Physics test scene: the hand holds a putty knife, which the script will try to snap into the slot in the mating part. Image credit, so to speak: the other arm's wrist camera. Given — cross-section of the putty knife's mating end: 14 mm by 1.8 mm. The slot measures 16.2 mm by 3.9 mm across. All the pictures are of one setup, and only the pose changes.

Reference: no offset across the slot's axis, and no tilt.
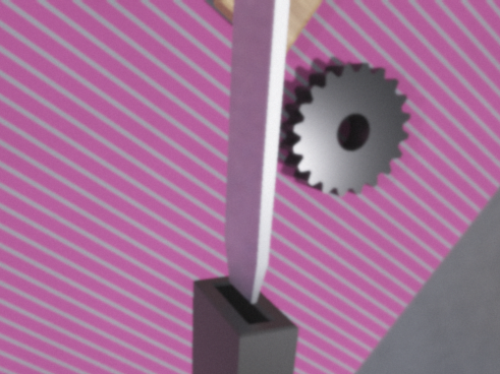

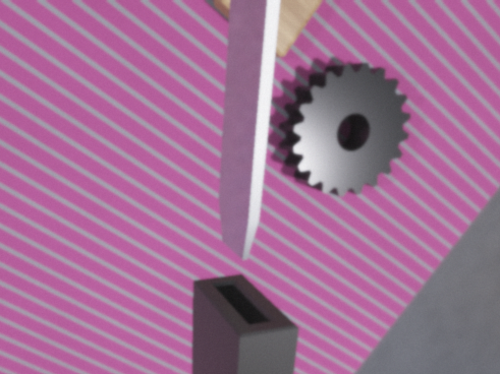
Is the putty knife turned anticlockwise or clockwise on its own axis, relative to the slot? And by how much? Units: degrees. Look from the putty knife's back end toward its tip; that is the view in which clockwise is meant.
0.0°

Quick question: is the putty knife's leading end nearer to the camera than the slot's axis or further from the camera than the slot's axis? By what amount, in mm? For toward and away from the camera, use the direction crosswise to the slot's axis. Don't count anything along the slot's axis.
Further, 8 mm
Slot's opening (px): (241, 300)
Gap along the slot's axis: 7 mm

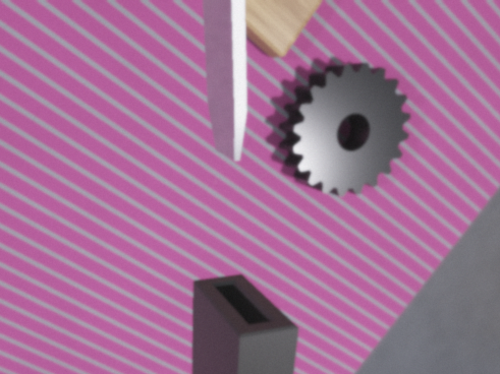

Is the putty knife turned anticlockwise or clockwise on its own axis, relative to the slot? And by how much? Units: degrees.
Clockwise, 2.7°

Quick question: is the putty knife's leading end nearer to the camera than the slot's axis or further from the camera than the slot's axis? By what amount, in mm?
Further, 8 mm
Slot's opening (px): (241, 300)
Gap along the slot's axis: 24 mm
